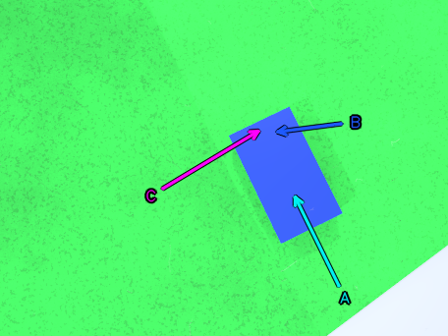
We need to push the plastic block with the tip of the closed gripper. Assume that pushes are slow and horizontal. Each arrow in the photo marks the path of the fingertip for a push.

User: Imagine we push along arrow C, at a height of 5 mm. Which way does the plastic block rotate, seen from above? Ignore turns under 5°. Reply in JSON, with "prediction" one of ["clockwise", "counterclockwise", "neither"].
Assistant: {"prediction": "clockwise"}

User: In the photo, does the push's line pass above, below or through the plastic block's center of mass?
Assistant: Above it

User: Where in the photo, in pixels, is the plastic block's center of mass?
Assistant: [284, 175]

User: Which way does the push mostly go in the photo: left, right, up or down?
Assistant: right
